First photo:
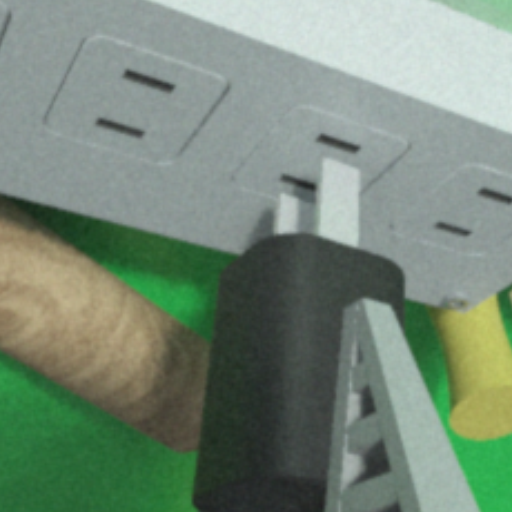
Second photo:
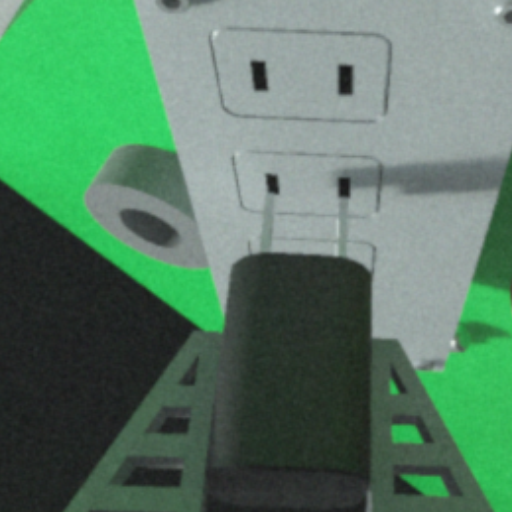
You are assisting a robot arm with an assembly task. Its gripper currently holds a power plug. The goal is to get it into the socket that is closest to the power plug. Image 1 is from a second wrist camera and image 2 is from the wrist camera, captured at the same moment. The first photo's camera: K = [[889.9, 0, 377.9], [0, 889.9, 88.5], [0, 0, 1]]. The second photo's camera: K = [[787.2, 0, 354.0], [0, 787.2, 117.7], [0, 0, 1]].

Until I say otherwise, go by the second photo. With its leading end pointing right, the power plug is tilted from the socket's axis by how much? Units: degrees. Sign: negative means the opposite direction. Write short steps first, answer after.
Leading end at x=306, y=203
30 mm back along its center line: x=295, y=373
If it were straight, that would be at x=291, y=373
The difference has a component of 4.0 px right
At about 6.59 px/mm, that's 4.0 / 6.59 = 0.6 mm
Its tail end leans asin(0.6 / 30) = 1° that way, so its leading end points left
So: -1
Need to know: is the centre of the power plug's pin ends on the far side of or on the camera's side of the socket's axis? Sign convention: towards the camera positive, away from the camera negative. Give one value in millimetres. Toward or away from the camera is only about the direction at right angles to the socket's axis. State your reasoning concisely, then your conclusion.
The second photo: leading end at x=306, y=203, socket at x=308, y=186
The first photo: leading end at x=317, y=182, socket at x=318, y=164
Let g be the gap along the axis, d the offset away from the second photo's camera, and s the offset to the right in the second photo
s ≈ 0.0 mm
In the second photo it looks 3.0 mm out along the axis: 0.85 g + 0.53 d = 3.0
In the first photo it looks -0.1 mm across the axis (right is positive): -0.86 d - 0.51 s = -0.1
Solving: g = 3.5 mm, d = 0.1 mm
So: -0.1
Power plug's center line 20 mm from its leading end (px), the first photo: x=310, y=304
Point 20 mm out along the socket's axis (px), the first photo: x=313, y=281
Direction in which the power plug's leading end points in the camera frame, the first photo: [0.01, -0.79, 0.61]
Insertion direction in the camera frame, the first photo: [0.00, -0.78, 0.62]
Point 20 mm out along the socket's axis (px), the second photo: x=298, y=291
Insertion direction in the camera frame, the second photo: [0.04, -0.80, 0.60]
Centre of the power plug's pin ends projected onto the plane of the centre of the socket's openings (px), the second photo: x=308, y=186
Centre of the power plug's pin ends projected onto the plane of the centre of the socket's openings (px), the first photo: x=317, y=163
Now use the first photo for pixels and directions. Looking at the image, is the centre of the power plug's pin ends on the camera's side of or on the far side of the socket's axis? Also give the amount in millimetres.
0.1 mm to the camera's side
